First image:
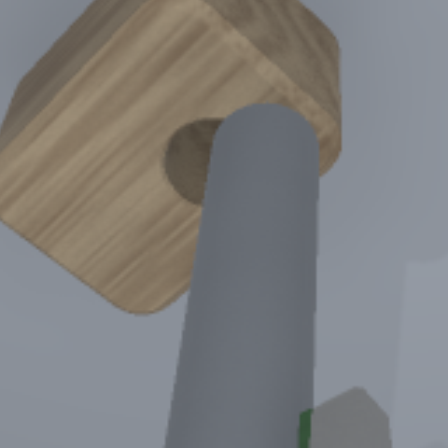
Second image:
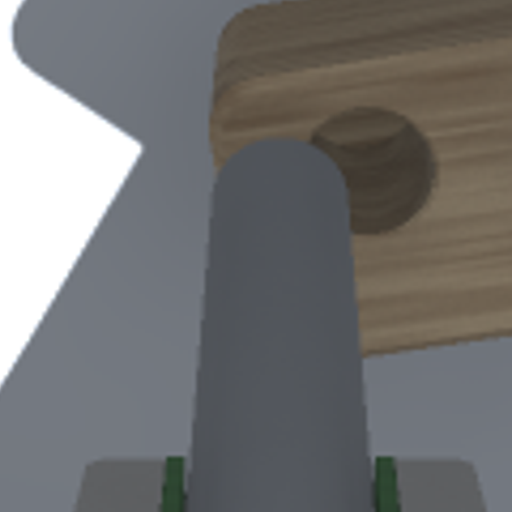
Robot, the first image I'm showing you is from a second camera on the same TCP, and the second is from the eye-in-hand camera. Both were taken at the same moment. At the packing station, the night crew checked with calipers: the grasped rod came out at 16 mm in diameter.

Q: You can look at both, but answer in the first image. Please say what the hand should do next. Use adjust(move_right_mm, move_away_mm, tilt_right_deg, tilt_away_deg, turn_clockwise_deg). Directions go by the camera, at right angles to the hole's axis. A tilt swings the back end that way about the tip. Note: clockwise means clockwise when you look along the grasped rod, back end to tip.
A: adjust(-7.4, 7.5, 1, 1, 0)
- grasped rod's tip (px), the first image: (265,151)
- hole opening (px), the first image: (215,166)
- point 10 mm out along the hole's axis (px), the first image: (211,201)
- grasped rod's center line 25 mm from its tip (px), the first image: (257,244)
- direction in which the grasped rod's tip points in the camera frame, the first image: [0.06, -0.63, 0.77]
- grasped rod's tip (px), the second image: (279,201)
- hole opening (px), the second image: (367,174)
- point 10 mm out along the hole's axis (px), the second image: (371,206)
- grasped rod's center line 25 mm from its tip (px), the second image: (280,296)
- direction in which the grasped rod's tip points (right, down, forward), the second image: [0.00, -0.33, 0.94]
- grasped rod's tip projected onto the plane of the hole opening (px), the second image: (279,179)
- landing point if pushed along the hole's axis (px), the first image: (267,129)
